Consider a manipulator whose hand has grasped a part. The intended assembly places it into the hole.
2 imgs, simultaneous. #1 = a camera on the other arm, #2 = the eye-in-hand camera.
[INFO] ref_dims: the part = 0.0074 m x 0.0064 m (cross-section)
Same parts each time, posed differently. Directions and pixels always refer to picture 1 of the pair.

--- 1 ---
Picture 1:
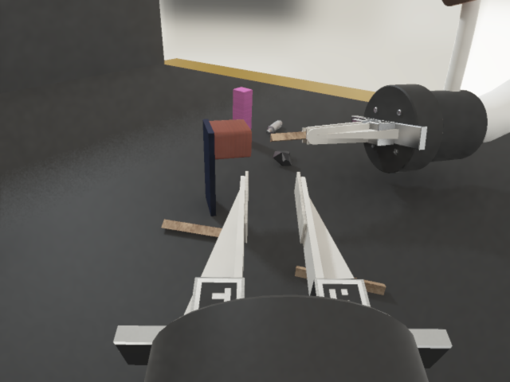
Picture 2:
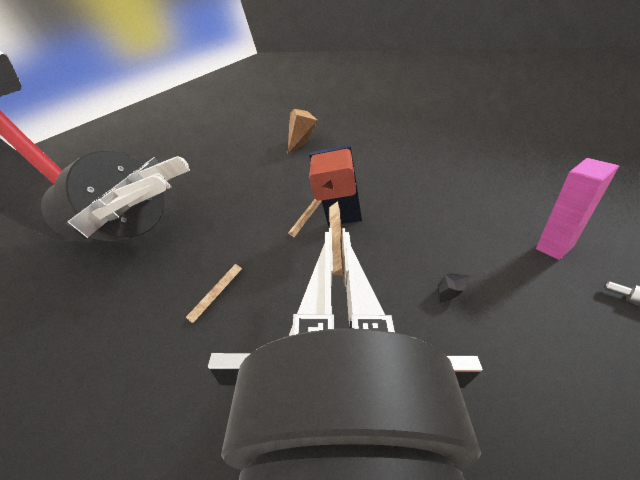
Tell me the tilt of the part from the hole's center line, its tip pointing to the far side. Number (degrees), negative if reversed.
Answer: -1
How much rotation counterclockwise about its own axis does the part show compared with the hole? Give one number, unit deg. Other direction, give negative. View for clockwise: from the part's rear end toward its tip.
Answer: 0
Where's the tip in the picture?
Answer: [271, 138]
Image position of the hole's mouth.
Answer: [247, 138]
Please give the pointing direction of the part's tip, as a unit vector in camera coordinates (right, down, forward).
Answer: [-0.96, 0.10, -0.25]
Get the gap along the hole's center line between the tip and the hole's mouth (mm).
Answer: 22

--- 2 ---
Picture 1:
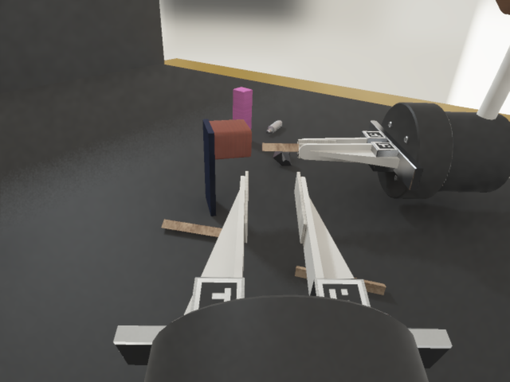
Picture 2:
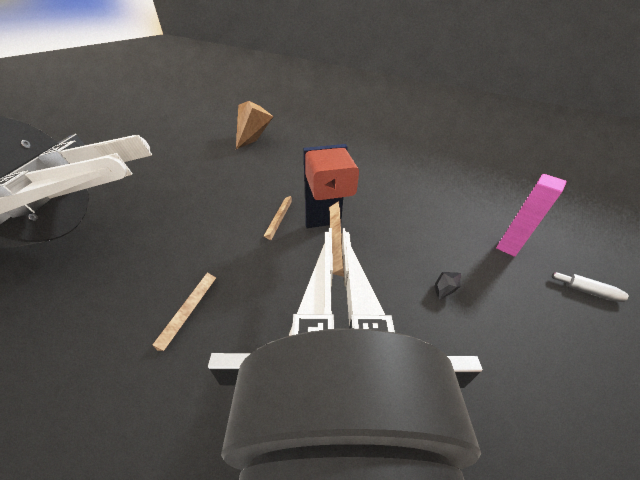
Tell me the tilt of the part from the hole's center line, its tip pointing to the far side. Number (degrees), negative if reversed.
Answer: 12
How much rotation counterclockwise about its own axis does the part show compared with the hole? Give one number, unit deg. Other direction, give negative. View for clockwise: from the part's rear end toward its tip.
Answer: 10
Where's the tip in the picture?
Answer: [262, 148]
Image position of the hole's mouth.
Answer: [247, 138]
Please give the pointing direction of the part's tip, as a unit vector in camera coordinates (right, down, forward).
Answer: [-1.00, -0.02, -0.03]
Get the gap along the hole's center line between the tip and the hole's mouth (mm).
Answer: 13

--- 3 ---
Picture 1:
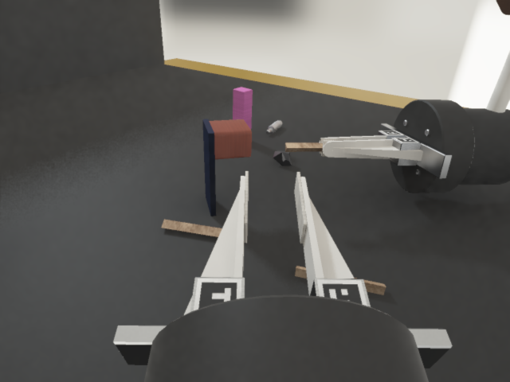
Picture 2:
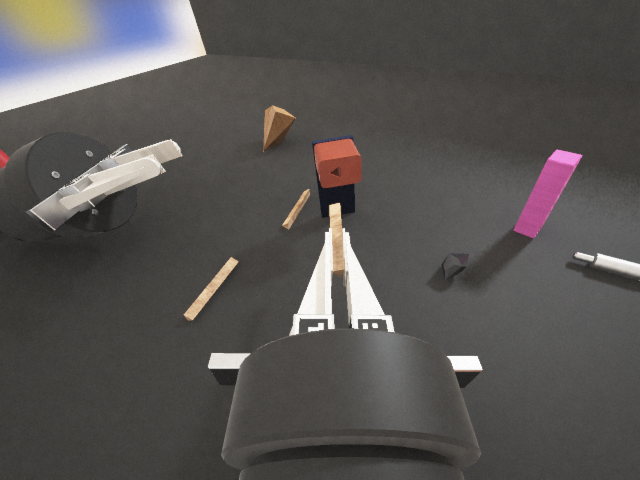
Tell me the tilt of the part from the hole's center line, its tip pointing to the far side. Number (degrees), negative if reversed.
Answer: 7
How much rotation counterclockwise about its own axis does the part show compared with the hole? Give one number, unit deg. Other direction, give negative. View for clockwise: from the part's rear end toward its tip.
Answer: -19
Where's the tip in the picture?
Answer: [285, 147]
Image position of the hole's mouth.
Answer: [247, 138]
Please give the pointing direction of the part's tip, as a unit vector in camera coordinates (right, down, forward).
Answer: [-0.99, 0.01, -0.12]
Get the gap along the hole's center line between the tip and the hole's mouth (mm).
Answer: 31
